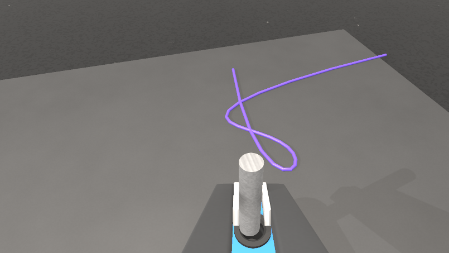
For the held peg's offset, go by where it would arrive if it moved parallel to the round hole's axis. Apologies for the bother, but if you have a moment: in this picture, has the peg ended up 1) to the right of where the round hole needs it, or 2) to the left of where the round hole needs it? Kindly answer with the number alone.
2
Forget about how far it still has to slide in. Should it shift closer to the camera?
No
